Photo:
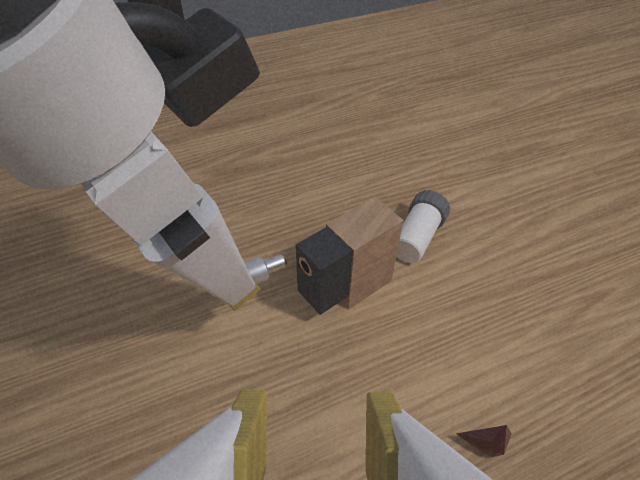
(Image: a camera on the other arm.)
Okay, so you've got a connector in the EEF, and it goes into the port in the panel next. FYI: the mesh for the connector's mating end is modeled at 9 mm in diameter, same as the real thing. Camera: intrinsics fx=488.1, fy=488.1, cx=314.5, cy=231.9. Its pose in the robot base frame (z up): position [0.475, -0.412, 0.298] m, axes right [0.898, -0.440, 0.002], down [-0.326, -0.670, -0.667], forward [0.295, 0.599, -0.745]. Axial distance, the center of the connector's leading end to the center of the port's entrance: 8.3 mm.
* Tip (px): [284, 259]
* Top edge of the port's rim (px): [301, 260]
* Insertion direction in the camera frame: [0.79, -0.45, 0.41]
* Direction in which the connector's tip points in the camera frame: [0.90, -0.34, 0.26]
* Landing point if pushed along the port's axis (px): [295, 253]

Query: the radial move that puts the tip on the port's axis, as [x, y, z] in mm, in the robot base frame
[2.1, -10.3, -2.6]

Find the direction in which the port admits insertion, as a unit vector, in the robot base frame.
[0.98, 0.20, 0.00]

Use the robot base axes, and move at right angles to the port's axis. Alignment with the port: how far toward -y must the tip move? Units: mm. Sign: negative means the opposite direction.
+10.3

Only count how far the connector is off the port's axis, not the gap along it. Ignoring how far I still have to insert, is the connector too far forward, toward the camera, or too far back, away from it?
It's too far back.

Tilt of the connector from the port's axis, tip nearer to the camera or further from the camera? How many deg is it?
Nearer, 8 degrees

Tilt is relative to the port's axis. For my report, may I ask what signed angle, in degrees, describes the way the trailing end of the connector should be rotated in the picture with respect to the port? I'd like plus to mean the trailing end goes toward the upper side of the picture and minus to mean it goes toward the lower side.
-9°

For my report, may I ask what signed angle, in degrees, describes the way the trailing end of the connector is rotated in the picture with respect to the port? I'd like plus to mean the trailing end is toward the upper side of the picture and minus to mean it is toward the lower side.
+9°
